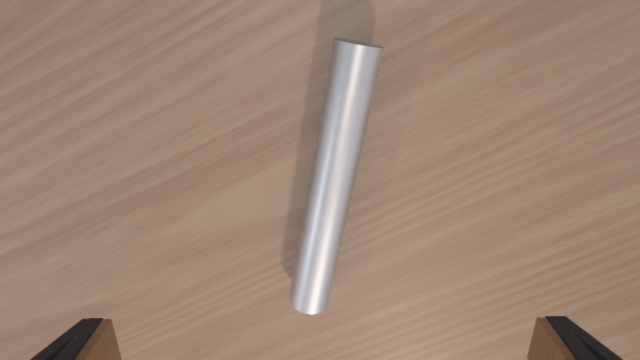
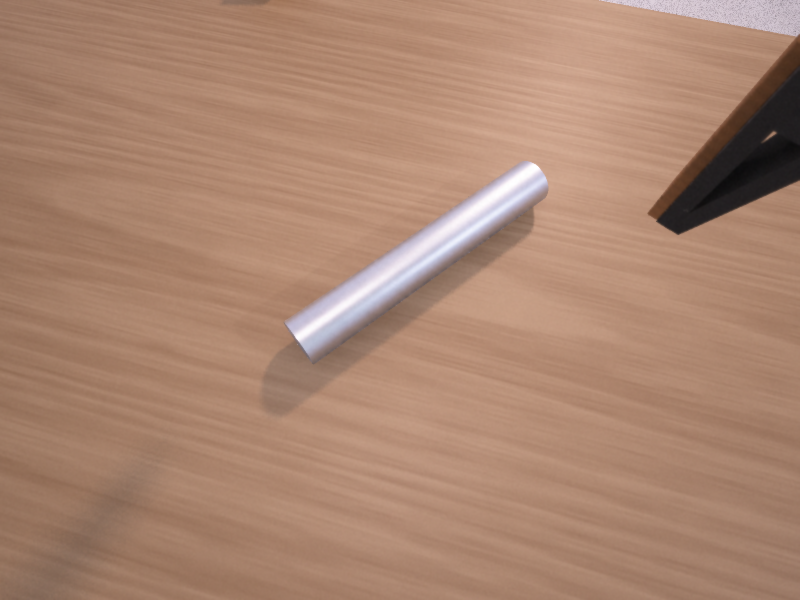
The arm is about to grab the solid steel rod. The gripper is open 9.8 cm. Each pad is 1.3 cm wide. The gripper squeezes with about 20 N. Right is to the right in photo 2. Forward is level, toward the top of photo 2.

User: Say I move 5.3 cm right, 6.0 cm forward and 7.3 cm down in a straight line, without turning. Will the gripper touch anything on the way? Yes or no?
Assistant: No
